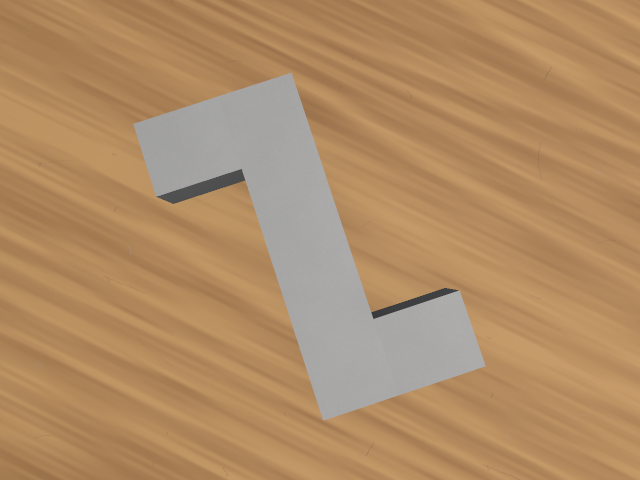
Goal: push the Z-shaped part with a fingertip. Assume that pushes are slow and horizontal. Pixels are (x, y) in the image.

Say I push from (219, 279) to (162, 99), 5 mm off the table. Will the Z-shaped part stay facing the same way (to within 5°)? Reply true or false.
false
